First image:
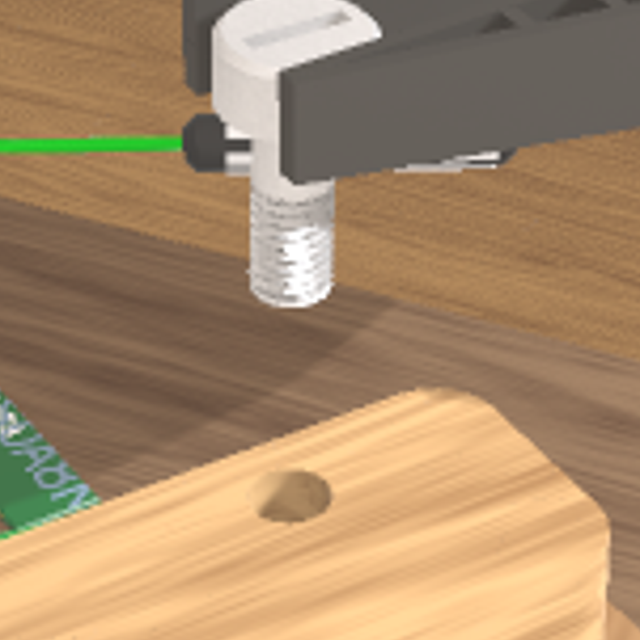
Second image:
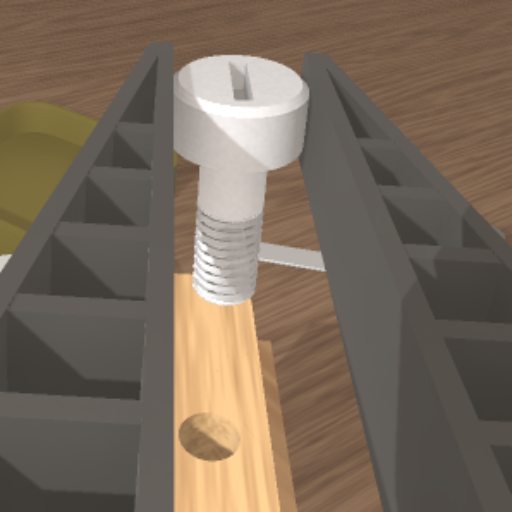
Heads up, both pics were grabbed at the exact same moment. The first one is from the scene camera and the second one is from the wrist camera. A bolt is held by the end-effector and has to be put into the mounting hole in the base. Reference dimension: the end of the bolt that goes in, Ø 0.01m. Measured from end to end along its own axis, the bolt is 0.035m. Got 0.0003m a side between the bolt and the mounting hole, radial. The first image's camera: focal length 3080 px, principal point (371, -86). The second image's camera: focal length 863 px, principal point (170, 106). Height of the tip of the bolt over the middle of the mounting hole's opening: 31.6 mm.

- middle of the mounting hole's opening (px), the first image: (289, 495)
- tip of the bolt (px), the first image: (290, 284)
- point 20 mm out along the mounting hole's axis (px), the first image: (288, 362)
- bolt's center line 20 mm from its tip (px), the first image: (294, 143)
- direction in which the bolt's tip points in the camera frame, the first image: [-0.03, 0.87, 0.49]
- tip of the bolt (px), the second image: (224, 286)
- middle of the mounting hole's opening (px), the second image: (209, 436)
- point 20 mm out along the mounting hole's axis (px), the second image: (220, 345)
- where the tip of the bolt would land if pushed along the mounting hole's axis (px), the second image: (205, 435)
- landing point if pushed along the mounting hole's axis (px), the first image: (291, 498)

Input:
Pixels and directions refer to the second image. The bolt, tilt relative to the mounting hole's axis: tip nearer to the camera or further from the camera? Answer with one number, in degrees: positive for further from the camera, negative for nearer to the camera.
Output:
1

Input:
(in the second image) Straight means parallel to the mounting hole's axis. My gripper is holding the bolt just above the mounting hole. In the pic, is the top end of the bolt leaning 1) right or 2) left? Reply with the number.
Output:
2

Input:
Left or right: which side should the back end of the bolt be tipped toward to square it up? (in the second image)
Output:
Right

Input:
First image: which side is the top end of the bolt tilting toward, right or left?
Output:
right

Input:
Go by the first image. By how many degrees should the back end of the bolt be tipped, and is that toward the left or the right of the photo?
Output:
2°, toward the left.
